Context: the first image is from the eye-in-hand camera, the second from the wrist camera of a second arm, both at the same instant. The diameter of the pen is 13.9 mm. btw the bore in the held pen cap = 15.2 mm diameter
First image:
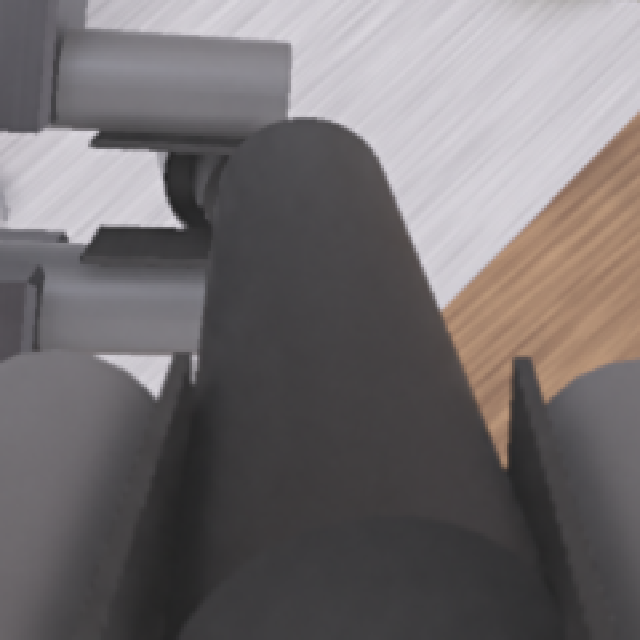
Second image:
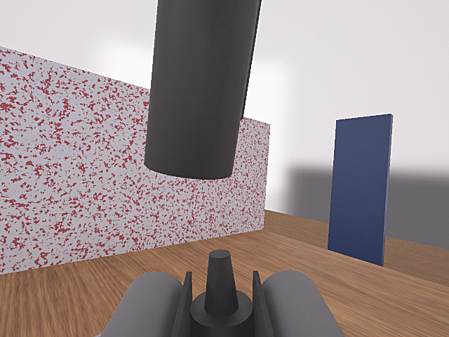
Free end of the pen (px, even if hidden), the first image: [264, 215]
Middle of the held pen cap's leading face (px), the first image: [303, 199]
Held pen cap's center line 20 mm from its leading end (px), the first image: [316, 295]
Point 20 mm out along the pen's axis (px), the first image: [295, 261]
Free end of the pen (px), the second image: [219, 253]
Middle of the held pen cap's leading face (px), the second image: [189, 168]
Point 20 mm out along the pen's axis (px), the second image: [215, 152]
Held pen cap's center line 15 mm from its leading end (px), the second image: [198, 90]
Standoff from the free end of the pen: 17.0 mm
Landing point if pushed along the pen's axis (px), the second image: [192, 252]
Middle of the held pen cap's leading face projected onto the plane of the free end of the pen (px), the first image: [275, 169]
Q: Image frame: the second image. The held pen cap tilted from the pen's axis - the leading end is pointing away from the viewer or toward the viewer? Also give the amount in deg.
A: 8° away
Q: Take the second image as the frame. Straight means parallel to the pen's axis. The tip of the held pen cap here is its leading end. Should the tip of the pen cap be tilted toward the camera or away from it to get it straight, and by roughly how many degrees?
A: Toward the camera, 8°
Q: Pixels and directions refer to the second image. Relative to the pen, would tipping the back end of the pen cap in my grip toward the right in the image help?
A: No
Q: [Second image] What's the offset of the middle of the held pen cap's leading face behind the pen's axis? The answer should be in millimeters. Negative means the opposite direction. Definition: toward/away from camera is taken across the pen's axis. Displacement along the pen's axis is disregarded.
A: 1.4
